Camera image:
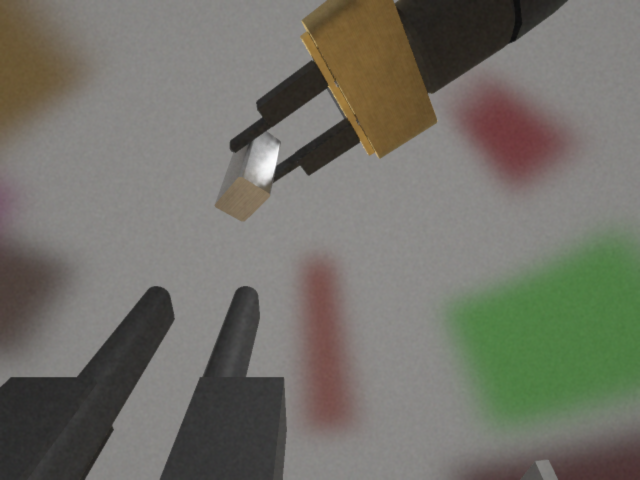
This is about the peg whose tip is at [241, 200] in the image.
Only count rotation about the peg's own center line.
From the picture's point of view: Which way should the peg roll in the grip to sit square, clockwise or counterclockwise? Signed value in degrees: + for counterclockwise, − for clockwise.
-18.7
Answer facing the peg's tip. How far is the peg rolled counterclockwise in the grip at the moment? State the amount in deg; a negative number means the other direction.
18.7
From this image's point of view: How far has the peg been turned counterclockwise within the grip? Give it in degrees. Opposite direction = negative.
18.7
